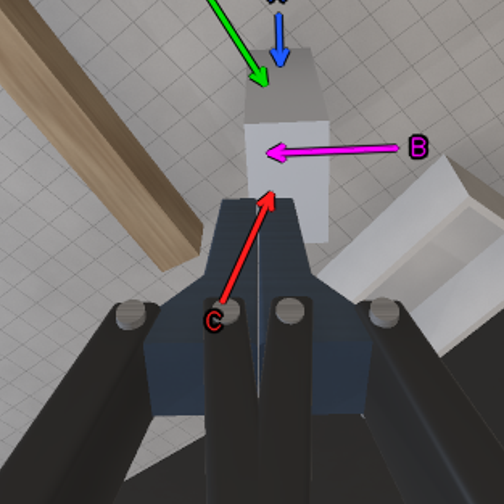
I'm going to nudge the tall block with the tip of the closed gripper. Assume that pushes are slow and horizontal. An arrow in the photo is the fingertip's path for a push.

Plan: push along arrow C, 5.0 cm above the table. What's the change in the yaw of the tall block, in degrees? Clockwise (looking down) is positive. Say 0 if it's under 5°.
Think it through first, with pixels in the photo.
The push goes from (222, 301) to (270, 194).
In the photo, it goes mostly up.
The center of mass is at (283, 137). Projected to the push's height, it's at (286, 159).
The push's line passes through the center of mass.
Pushing up, through the center of mass, slides it with almost no turn.
Answer: 0
